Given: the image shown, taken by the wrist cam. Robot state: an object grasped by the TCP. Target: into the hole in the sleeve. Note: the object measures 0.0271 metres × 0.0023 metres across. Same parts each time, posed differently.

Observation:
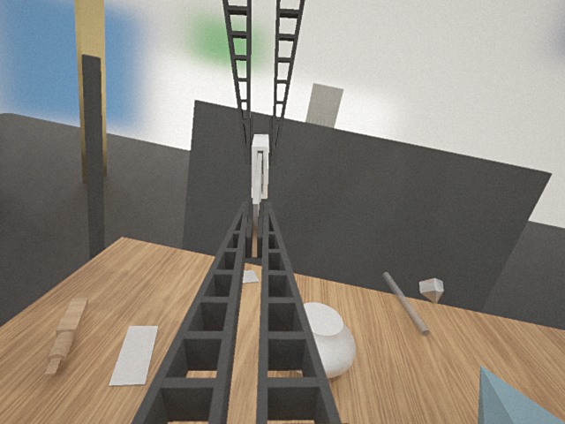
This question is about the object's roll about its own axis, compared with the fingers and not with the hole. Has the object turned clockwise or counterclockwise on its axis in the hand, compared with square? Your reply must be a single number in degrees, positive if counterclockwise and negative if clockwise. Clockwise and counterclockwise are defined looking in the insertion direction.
0
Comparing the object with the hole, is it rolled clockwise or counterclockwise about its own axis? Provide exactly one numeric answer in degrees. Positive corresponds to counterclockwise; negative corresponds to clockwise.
0
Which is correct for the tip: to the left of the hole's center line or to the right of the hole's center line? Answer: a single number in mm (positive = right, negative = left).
0
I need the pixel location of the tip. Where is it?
(259, 174)

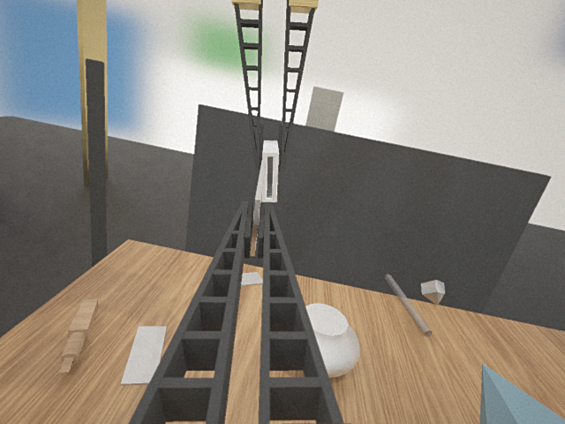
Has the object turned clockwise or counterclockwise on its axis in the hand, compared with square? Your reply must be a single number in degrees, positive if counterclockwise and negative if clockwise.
-5
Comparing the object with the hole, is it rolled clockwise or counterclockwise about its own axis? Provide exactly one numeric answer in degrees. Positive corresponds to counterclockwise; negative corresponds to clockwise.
-5
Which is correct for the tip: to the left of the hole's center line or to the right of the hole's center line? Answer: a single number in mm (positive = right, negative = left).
-5
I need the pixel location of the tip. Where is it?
(261, 181)

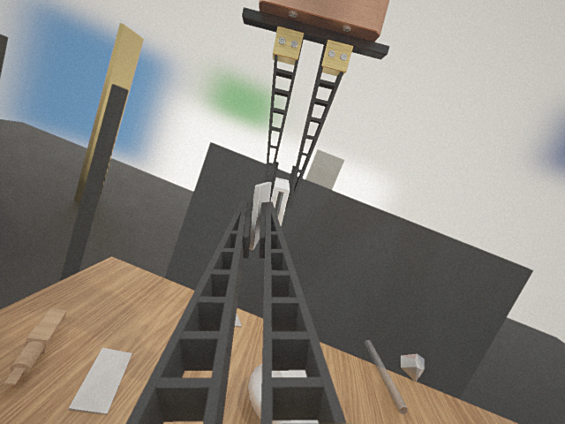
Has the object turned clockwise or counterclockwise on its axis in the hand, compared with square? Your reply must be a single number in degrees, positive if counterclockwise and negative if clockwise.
-5
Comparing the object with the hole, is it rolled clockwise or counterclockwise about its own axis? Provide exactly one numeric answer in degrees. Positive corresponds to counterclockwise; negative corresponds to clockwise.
7
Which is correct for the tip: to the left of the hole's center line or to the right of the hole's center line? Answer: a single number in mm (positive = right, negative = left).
-6
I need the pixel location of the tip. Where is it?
(267, 203)

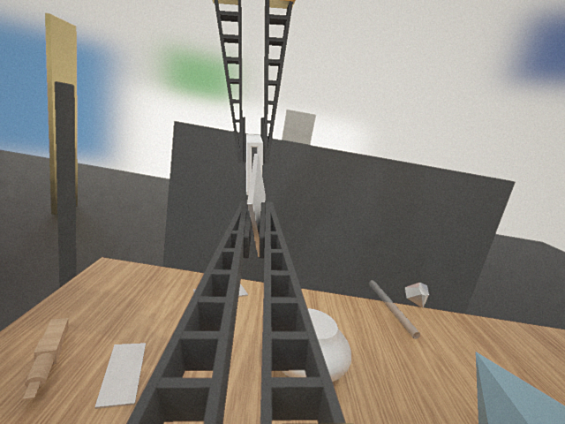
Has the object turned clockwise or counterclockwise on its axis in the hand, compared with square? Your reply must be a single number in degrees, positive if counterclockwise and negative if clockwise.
10
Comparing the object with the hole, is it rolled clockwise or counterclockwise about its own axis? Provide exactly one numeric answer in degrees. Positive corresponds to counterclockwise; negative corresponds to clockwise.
10
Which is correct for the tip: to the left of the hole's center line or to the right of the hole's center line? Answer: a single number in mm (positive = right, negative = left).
3
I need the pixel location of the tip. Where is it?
(260, 174)

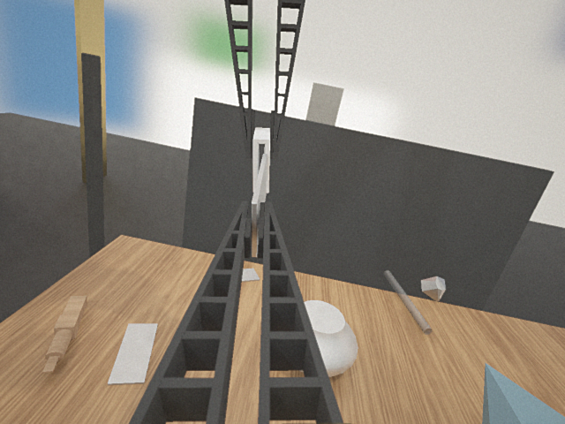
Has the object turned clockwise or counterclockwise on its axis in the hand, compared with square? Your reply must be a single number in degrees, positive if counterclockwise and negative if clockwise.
0
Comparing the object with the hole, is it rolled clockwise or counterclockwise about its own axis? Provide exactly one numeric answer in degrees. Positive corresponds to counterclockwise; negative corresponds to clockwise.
0
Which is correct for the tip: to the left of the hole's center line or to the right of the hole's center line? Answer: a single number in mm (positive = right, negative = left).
2
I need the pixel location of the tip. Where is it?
(264, 174)

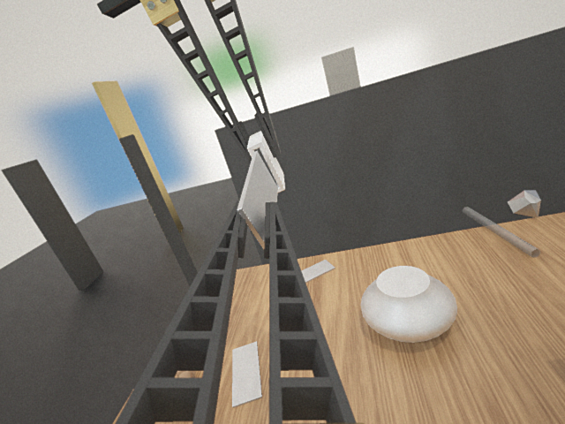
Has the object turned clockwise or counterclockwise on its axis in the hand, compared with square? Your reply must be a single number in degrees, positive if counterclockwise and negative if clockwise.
30
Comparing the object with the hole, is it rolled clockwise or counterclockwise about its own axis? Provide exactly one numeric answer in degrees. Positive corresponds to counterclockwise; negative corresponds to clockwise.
2
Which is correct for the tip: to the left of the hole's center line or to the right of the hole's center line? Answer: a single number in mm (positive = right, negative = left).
0
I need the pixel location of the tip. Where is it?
(266, 170)

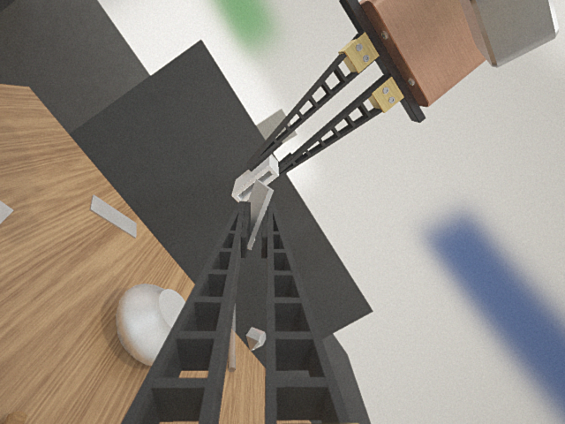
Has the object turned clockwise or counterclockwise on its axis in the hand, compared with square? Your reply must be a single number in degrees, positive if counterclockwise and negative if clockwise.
-19
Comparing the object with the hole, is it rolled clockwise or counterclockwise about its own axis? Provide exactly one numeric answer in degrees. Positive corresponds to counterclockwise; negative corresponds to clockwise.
27
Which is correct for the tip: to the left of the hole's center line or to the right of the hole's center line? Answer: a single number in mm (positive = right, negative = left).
-2
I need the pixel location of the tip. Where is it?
(250, 200)

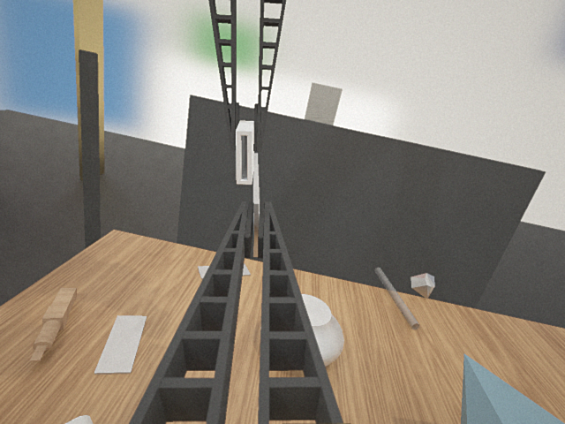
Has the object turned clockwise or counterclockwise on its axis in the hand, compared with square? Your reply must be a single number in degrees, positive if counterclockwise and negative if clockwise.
0
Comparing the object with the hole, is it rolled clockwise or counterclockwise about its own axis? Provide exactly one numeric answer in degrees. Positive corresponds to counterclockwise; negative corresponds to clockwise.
1
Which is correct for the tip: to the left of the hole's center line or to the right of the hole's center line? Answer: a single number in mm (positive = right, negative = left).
8
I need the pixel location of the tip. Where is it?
(255, 174)
